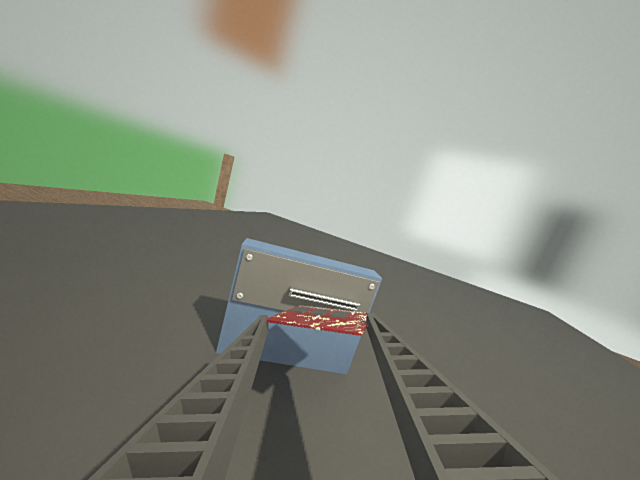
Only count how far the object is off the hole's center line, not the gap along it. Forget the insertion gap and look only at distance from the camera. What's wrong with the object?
Too close to the camera.
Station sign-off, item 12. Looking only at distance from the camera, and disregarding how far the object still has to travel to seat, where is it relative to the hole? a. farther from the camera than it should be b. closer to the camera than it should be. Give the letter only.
b
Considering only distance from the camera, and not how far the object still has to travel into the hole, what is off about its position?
It is too close to the camera
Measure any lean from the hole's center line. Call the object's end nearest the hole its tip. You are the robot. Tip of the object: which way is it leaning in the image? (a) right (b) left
a
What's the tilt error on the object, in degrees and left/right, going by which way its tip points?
19° right
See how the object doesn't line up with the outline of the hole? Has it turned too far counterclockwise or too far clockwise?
counterclockwise
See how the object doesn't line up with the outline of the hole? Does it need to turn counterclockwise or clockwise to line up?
clockwise
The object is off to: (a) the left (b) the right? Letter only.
b
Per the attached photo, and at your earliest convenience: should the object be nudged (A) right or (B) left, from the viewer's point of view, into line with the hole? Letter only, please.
B
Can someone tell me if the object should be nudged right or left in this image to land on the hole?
It should be nudged left.
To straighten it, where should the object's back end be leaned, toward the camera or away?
It should be leaned away from the camera.
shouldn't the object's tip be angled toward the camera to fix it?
yes
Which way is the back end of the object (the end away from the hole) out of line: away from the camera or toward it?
Toward it
